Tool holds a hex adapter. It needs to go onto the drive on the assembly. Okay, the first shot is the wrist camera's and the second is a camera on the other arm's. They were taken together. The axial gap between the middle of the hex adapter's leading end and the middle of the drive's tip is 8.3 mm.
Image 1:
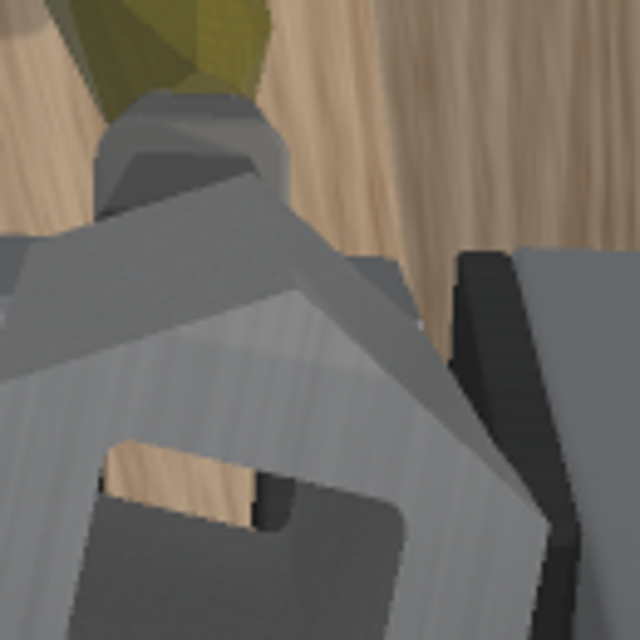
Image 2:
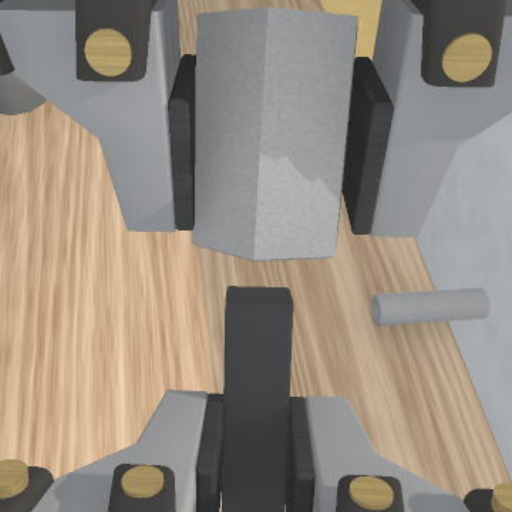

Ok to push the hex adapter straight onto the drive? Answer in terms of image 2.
Not yet. Tilt the hex adapter's rear end 3.7° away from the camera, pivoting on its leading end. Twist it 10.8° counterclockwise, as seen from its rear end. Shift the hex adapter 1.0 mm left and 3.1 mm away from the camera. Then push it straight on.
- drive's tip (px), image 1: (187, 308)
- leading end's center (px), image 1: (202, 403)
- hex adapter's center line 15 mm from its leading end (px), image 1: (213, 501)
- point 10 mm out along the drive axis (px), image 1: (185, 338)
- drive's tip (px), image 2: (258, 294)
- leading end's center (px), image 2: (267, 242)
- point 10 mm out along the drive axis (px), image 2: (260, 226)
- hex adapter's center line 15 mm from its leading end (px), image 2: (274, 130)
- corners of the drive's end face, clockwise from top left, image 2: (227, 285), (288, 287), (294, 304), (225, 302)
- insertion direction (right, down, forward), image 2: [-0.02, 0.98, 0.19]
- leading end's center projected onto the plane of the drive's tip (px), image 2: (265, 300)
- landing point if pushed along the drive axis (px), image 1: (202, 373)
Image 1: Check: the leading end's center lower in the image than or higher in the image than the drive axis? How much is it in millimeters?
3.1 mm lower
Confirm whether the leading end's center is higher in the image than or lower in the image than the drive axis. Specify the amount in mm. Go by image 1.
3.1 mm lower
